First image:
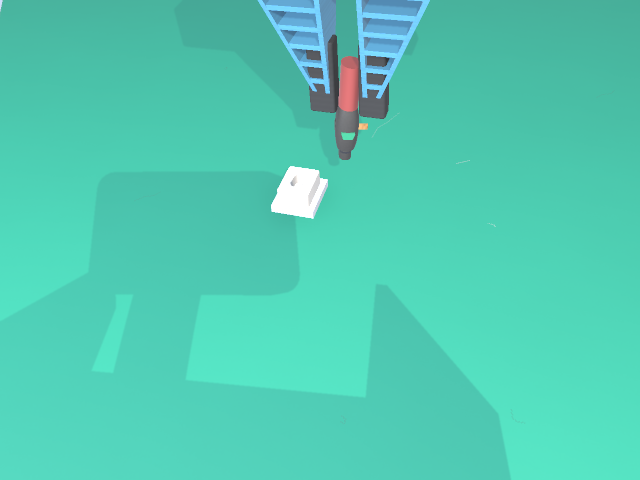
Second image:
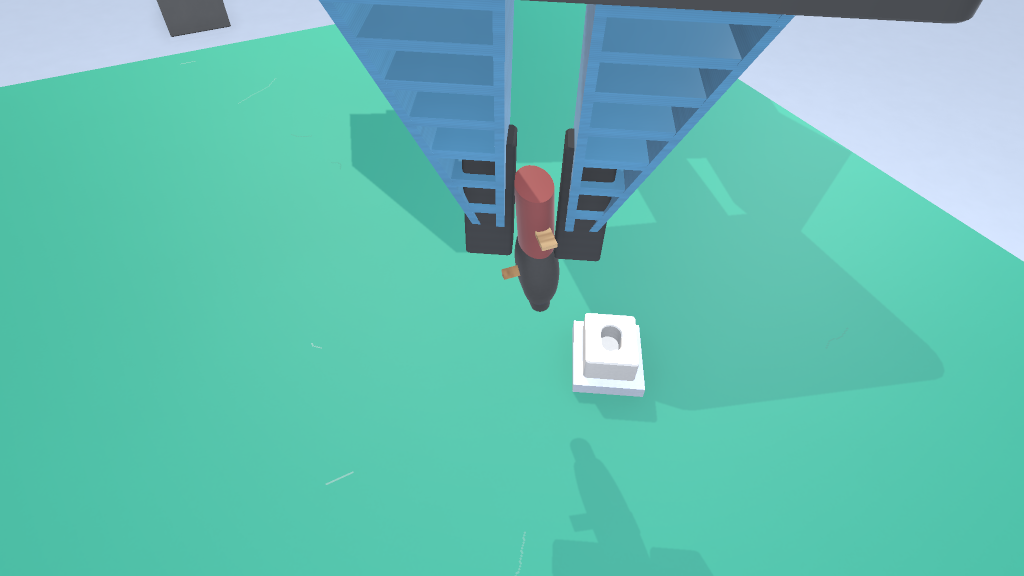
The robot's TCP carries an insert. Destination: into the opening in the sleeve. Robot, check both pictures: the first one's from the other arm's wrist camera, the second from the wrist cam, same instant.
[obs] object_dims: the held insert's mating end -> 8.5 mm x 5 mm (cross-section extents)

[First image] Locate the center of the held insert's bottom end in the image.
(344, 155)

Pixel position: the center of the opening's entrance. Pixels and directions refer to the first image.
(298, 180)

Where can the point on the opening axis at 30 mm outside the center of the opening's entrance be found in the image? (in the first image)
(291, 124)

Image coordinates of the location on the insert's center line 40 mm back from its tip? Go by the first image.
(351, 65)

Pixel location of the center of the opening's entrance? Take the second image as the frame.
(611, 337)

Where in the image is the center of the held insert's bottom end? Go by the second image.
(538, 299)

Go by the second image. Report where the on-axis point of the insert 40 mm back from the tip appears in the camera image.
(534, 188)

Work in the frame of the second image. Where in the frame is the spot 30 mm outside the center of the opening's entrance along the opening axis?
(629, 262)

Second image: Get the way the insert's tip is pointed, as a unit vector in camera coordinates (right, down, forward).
[0.06, 0.59, 0.81]

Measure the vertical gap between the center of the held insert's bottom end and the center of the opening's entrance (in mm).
16.2 mm

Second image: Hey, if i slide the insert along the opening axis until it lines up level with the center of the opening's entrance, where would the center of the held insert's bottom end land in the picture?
(534, 337)

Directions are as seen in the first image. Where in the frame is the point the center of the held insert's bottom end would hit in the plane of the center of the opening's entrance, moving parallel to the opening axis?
(345, 184)

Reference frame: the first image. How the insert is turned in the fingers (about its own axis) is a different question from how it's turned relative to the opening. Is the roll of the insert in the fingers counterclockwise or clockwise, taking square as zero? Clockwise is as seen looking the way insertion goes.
Counterclockwise

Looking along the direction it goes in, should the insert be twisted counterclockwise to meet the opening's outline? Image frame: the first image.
No.

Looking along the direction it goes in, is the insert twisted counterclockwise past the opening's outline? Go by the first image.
Yes.

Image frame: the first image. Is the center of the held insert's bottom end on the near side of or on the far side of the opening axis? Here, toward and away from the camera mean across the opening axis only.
Near side

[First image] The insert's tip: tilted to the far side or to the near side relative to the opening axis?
Near side

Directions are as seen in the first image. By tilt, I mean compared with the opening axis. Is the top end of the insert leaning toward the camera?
No

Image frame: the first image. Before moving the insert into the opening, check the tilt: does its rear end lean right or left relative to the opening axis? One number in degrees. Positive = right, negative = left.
6

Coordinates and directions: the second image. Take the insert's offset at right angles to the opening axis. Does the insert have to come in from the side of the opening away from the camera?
No

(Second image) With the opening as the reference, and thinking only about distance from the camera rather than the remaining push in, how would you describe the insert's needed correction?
Further from the camera
